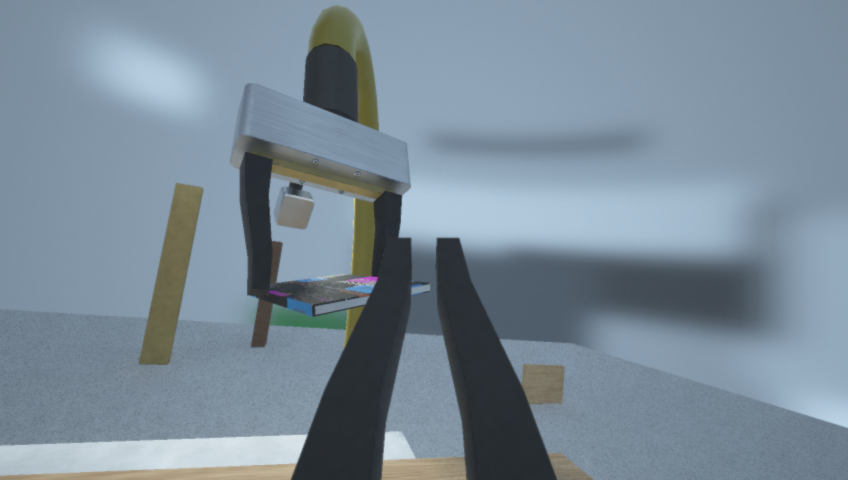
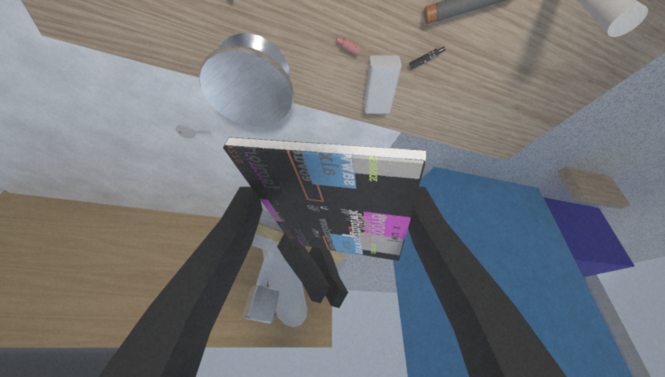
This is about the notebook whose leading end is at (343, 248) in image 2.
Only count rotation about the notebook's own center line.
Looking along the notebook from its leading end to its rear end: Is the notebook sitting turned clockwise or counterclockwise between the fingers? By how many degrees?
11.9° counterclockwise
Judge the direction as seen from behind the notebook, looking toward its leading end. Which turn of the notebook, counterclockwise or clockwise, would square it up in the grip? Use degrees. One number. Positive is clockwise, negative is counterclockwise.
-11.9
